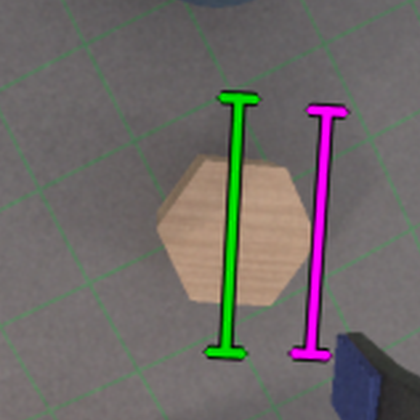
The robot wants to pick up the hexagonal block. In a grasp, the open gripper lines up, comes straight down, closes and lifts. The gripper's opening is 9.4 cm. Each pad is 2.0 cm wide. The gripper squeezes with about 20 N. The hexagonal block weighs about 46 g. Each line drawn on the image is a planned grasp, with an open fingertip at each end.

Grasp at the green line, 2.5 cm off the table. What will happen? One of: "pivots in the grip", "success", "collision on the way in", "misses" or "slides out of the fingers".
success
